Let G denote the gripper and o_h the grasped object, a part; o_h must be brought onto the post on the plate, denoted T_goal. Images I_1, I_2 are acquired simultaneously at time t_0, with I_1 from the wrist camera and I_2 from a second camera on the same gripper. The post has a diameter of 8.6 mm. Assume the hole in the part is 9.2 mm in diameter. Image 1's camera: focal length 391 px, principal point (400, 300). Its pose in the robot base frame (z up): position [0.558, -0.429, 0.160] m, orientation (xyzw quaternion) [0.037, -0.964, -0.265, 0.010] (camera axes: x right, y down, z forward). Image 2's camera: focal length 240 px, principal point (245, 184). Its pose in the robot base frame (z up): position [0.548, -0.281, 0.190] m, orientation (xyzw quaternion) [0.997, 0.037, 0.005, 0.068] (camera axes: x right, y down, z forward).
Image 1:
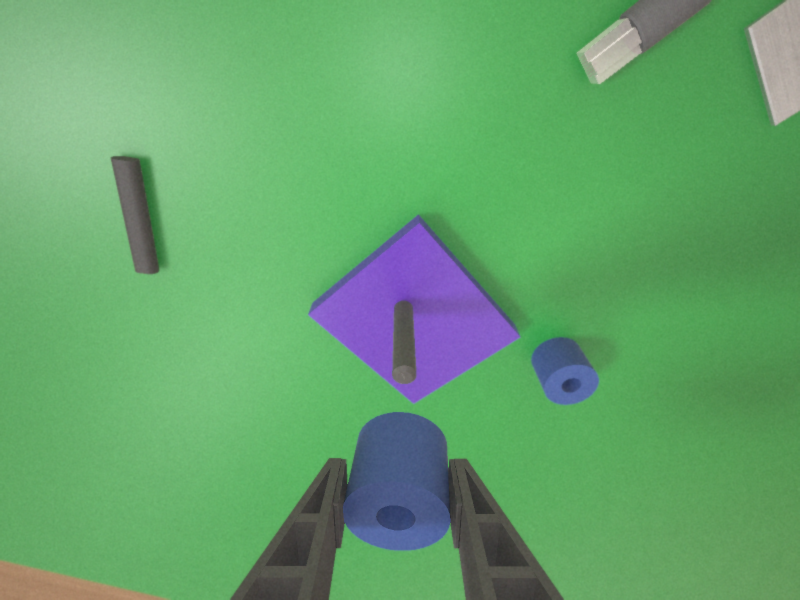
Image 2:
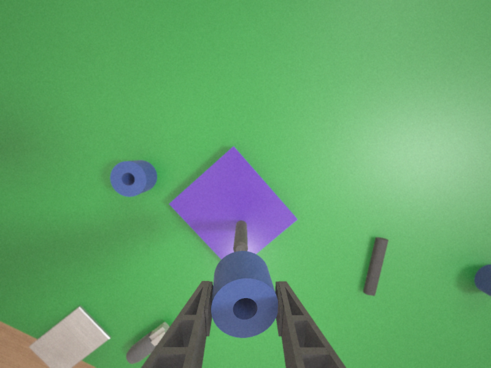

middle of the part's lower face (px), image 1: (402, 445)
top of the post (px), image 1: (404, 377)
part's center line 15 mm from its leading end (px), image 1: (398, 492)
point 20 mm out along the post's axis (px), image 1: (405, 423)
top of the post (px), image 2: (240, 249)
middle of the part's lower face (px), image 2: (241, 275)
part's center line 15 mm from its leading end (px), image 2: (243, 297)
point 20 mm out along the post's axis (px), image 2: (239, 266)
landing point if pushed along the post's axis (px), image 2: (242, 250)
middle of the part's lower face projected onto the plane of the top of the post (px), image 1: (401, 376)
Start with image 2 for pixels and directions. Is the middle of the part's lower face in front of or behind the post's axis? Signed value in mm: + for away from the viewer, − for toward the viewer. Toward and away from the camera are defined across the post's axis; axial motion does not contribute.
0
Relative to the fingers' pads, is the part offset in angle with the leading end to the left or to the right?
left
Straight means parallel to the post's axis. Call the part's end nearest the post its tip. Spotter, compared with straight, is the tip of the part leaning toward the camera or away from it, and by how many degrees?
Toward the camera, 3°
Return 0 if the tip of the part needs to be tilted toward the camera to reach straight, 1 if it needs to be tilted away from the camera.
1
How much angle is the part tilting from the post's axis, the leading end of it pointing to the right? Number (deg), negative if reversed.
-4
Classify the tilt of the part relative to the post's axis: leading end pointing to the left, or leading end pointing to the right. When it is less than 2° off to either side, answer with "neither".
left
